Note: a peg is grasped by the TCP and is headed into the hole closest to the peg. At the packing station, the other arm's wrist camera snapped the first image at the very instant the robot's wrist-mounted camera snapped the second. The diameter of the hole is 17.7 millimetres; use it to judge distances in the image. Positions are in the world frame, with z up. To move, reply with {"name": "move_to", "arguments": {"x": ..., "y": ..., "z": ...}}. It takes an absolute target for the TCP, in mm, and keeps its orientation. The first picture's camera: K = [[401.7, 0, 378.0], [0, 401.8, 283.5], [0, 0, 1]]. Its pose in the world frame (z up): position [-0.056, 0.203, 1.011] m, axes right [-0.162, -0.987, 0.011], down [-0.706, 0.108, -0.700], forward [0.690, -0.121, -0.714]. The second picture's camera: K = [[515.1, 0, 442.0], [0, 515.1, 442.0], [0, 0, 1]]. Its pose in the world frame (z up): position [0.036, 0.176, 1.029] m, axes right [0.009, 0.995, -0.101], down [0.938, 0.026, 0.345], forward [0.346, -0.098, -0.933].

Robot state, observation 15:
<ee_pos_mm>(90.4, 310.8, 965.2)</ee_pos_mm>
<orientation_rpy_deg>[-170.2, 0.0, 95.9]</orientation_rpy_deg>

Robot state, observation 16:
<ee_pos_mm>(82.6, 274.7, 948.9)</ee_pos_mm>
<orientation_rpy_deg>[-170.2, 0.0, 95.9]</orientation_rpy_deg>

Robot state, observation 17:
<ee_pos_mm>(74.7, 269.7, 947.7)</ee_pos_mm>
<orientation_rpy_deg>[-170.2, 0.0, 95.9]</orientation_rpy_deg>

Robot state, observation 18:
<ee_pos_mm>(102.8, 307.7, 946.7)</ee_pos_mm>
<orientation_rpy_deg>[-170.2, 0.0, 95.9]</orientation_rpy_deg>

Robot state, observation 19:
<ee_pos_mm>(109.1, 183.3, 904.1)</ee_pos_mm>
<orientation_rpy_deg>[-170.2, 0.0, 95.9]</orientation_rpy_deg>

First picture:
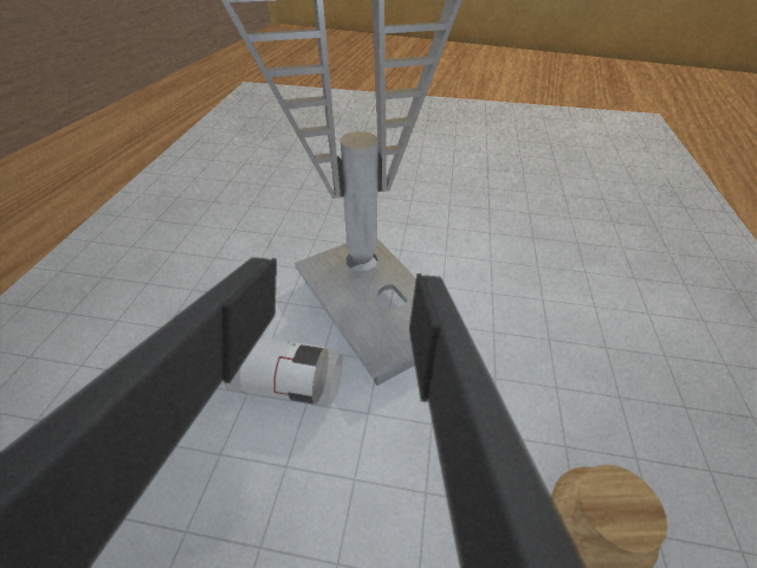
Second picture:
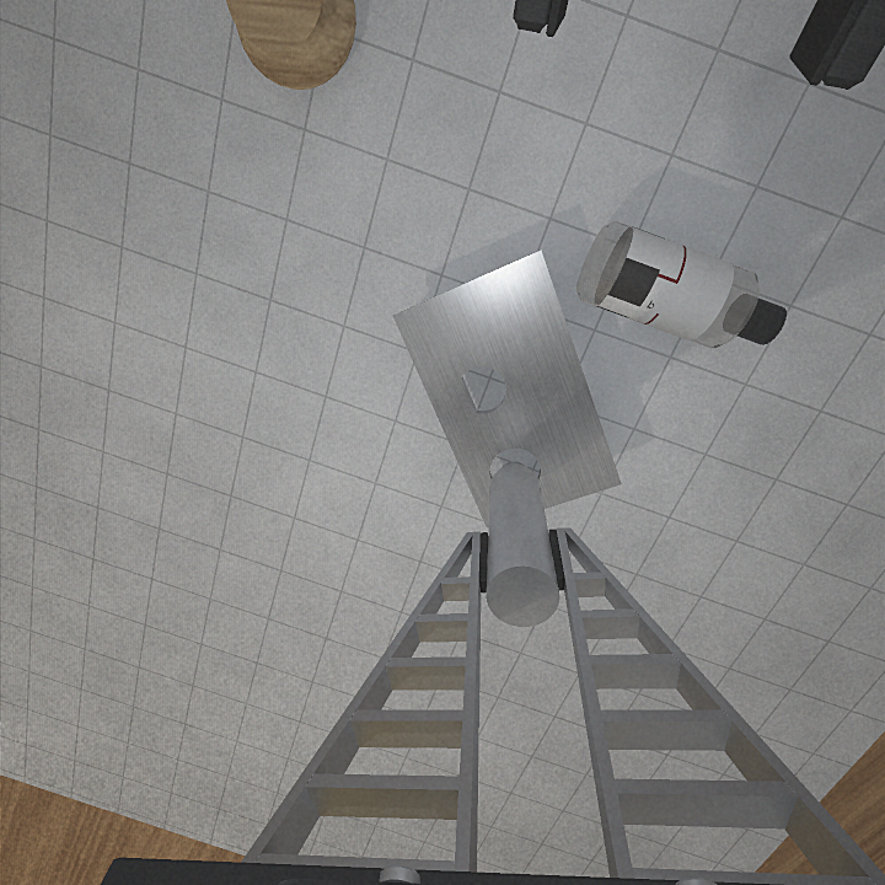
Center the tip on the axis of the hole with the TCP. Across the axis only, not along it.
{"name": "move_to", "arguments": {"x": 108.2, "y": 183.6, "z": 904.1}}
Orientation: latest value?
[-170.2, 0.0, 95.9]
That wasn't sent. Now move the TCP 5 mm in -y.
{"name": "move_to", "arguments": {"x": 109.1, "y": 178.3, "z": 904.1}}
